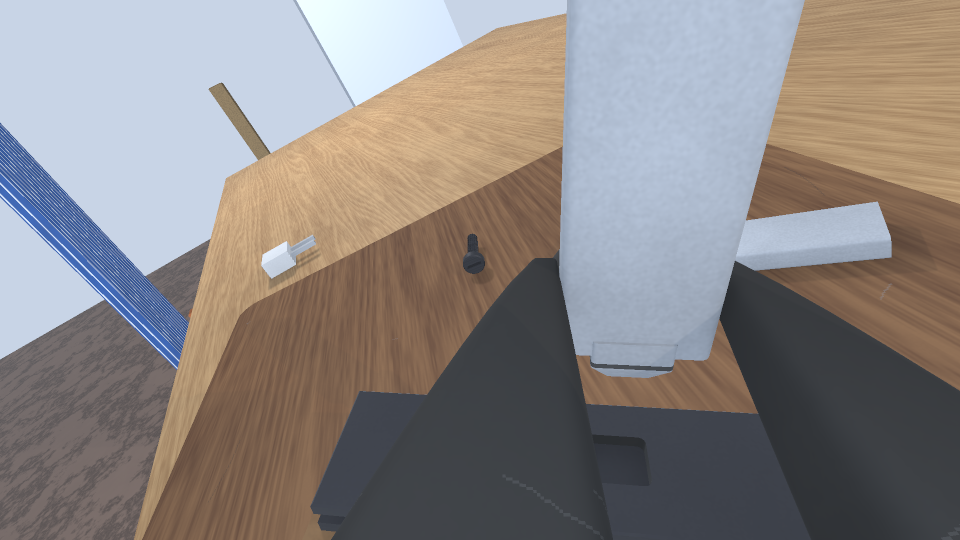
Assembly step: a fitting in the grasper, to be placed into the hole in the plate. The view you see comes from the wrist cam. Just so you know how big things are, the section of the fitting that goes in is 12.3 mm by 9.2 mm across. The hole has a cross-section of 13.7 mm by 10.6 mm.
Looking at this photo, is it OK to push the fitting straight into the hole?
Yes. It's lined up and straight, so slide it straight in.
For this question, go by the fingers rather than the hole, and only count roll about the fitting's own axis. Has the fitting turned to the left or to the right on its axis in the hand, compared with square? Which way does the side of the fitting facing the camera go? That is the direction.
left
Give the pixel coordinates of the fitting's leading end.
(625, 365)
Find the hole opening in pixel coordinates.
(612, 458)
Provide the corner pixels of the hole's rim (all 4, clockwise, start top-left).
(575, 433), (645, 437), (653, 486), (576, 480)
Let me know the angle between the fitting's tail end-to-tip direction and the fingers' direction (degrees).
95
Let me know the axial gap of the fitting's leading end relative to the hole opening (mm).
25
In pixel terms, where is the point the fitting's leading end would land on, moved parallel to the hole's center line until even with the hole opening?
(613, 457)
